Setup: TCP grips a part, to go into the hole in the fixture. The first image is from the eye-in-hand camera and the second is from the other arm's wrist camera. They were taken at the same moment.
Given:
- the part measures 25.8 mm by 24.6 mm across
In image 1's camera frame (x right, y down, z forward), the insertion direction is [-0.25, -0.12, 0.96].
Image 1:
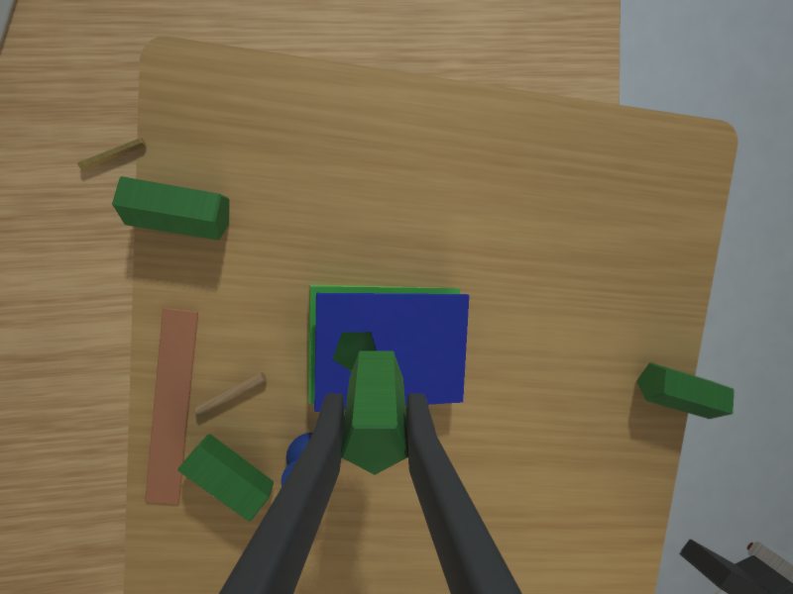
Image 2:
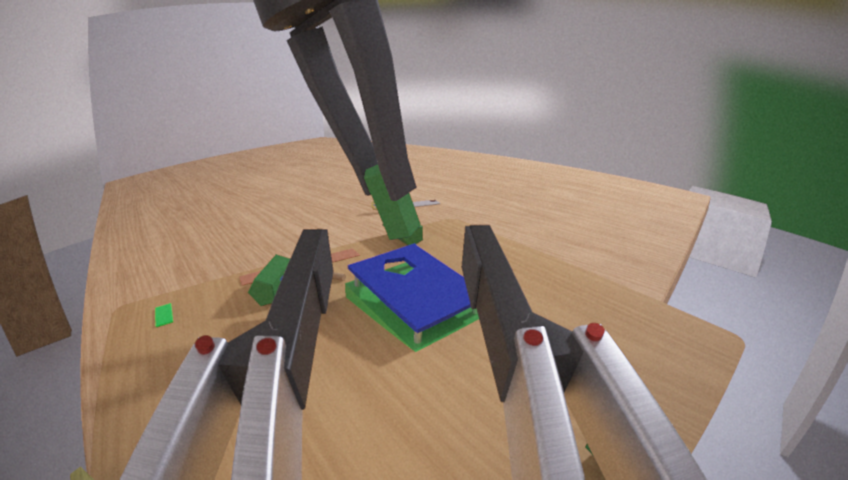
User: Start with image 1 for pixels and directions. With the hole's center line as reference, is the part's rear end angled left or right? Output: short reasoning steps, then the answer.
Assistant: Leading end at (376, 369)
50 mm back along its center line: (374, 448)
If it were straight, that would be at (405, 410)
The difference has a component of 29.1 px left
At about 2.71 px/mm, that's 29.1 / 2.71 = 10.7 mm
Its rear end leans asin(10.7 / 50) = 12° that way, so its leading end points right
Final answer: Left

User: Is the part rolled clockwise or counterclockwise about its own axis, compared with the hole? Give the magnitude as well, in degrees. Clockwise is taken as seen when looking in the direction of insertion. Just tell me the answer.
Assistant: Counterclockwise, 3 degrees

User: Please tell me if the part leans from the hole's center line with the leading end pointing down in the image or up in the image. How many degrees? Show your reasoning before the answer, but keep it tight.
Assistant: Leading end at (376, 369)
50 mm back along its center line: (374, 448)
If it were straight, that would be at (405, 410)
The difference has a component of 39.0 px down in the image
At about 2.64 px/mm, that's 39.0 / 2.64 = 14.8 mm
Its rear end leans asin(14.8 / 50) = 17° that way, so its leading end points up in the image
Final answer: Up, 17 degrees

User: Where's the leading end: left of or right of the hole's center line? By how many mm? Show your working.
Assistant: Leading end at (376, 369), hole at (356, 351)
Gap along the axis ≈ 32.1 mm
Pushed straight in, it lands at (364, 352)
Its miss has a component of 8.0 px right
Scale that way ≈ 1.78 px/mm
Offset = 8.0 / 1.78 = 4.5 mm
Final answer: Right, 4.5 mm
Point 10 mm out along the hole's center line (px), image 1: (359, 356)
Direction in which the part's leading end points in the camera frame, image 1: [-0.02, -0.41, 0.91]
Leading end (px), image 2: (403, 231)
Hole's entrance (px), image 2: (398, 265)
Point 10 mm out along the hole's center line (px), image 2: (399, 254)
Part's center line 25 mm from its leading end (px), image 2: (392, 201)
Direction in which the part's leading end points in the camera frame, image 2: [0.30, 0.83, 0.48]
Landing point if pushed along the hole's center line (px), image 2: (401, 268)

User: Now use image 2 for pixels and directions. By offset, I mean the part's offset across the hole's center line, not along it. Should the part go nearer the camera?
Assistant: No

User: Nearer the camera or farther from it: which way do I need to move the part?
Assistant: Farther from it.
